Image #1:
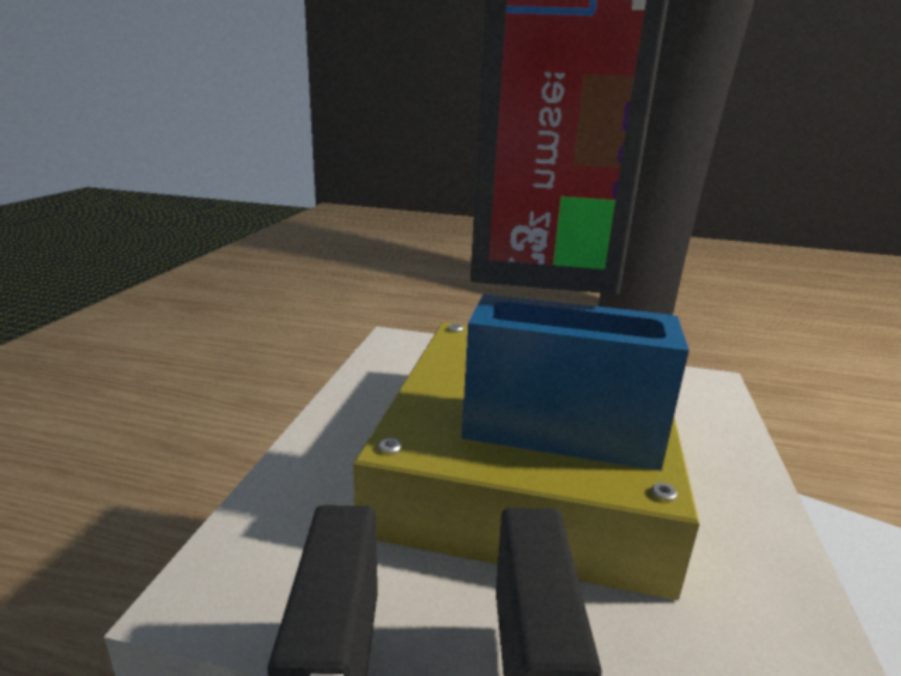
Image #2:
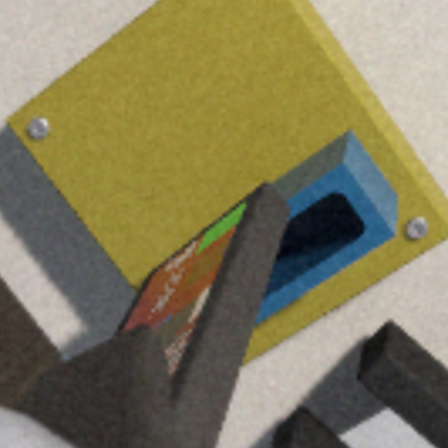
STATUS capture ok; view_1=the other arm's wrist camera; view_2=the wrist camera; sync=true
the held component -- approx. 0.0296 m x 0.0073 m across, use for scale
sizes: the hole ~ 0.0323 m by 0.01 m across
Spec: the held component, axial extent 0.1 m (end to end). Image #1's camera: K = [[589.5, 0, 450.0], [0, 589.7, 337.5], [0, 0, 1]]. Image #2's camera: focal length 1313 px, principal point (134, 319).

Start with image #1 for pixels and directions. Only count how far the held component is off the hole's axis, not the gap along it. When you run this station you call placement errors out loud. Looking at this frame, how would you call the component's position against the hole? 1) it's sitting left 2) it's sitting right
1

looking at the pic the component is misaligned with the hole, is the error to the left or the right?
to the left

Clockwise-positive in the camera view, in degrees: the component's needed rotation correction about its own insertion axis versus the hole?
4°

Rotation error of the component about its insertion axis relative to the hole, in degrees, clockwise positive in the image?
-4

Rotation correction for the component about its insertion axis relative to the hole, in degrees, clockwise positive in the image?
+4

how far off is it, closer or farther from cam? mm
farther, 9.4 mm
